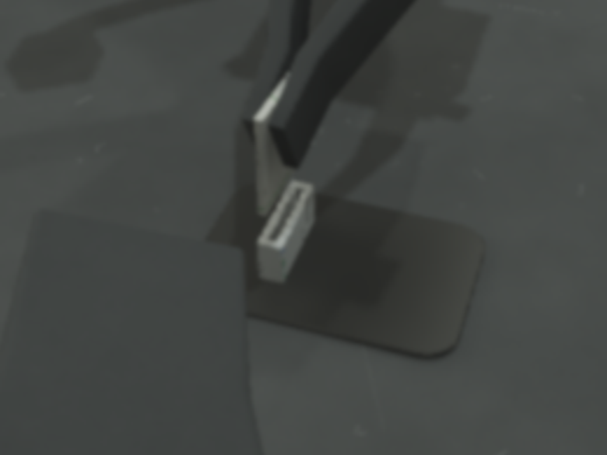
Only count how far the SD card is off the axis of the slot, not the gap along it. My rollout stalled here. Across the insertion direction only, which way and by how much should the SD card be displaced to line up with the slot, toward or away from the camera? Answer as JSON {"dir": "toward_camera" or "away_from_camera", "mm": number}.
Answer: {"dir": "away_from_camera", "mm": 7}
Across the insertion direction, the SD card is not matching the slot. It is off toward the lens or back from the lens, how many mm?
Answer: Toward the lens, 7 mm.
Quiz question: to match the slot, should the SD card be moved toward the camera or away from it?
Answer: Away from it
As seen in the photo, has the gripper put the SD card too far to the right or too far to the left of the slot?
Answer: It has put it too far to the left.
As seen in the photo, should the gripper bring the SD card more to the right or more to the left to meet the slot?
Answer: It should bring it more to the right.
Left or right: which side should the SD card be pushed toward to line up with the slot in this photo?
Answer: right
